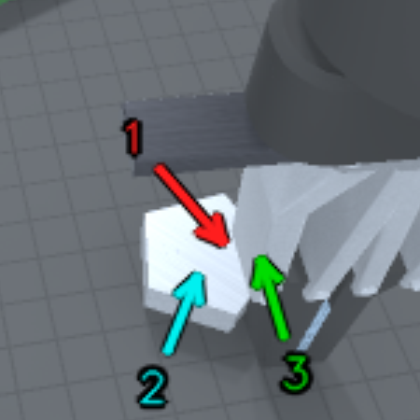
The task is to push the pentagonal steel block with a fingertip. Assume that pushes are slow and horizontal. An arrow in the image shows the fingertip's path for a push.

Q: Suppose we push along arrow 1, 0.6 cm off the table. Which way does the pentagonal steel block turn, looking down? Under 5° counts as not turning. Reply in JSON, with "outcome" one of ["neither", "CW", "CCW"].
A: {"outcome": "CW"}
